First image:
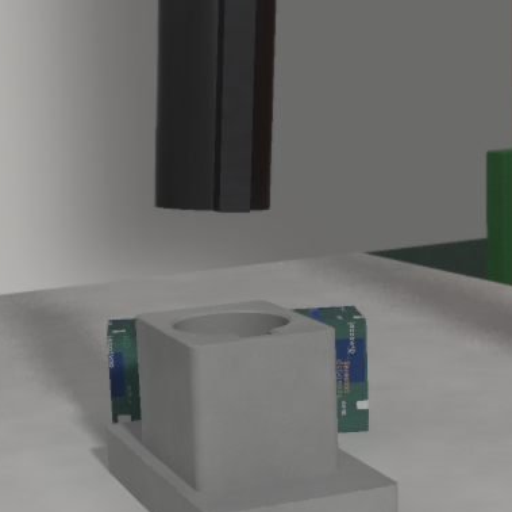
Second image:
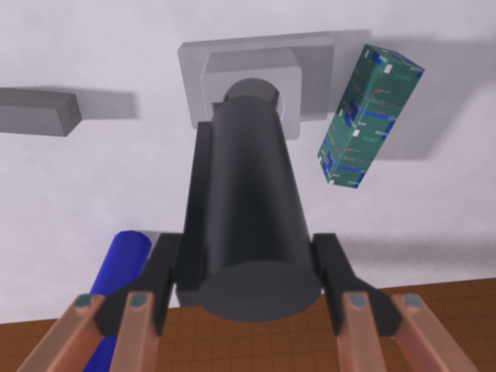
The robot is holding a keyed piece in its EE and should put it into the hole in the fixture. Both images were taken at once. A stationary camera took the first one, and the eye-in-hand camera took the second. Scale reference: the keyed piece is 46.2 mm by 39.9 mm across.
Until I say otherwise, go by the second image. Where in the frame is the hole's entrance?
[253, 109]
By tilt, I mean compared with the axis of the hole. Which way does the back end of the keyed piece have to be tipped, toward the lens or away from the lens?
Toward the lens
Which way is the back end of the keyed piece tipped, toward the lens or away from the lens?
Away from the lens
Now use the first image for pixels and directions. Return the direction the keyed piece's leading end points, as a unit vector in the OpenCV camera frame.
[-0.02, 0.99, 0.15]
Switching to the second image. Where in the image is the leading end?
[245, 128]
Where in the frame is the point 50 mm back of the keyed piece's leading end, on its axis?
[251, 188]
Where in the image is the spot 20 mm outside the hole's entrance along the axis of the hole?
[254, 122]
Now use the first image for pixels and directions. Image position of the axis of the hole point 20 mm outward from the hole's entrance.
[228, 265]
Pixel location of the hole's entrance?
[230, 321]
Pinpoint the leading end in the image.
[211, 207]
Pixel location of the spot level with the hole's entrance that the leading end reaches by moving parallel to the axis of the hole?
[217, 326]
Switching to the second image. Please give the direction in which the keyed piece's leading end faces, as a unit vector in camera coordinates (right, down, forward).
[-0.05, -0.68, 0.73]
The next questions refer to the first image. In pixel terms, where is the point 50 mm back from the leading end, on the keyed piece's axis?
[215, 59]
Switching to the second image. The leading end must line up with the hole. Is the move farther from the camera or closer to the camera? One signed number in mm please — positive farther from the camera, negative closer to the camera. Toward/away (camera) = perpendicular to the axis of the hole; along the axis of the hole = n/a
7.0
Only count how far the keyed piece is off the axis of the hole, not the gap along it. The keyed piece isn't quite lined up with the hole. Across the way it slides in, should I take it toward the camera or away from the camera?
away
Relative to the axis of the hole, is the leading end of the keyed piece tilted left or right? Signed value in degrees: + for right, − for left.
-2
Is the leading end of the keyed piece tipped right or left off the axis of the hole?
Left
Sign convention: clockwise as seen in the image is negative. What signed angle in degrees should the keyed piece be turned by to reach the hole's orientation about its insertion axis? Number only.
4
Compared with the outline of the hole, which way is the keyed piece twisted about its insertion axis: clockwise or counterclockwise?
It's twisted clockwise.
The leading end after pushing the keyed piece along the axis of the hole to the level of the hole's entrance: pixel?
[244, 100]
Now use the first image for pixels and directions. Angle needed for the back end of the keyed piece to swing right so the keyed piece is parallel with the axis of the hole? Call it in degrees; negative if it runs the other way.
-4
